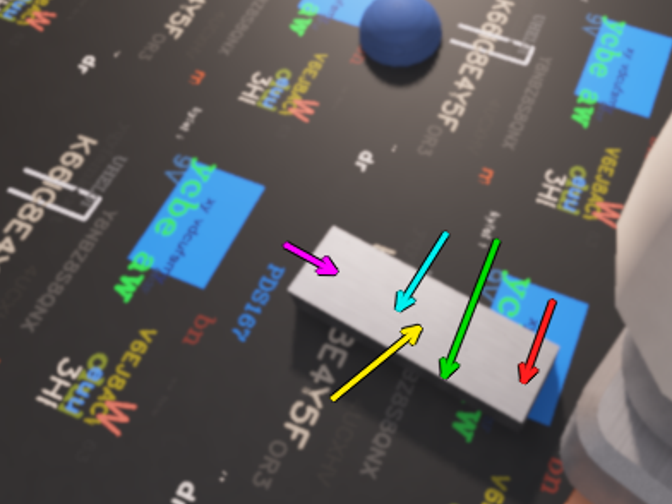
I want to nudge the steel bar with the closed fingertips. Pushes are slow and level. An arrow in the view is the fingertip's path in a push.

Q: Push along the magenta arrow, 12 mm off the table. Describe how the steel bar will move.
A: It slides along with almost no turn.
